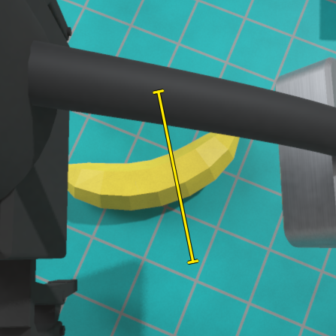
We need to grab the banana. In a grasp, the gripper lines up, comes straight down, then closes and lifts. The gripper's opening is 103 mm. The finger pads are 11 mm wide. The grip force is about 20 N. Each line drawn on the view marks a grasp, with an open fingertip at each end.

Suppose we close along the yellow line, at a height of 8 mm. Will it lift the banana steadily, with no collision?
Yes.
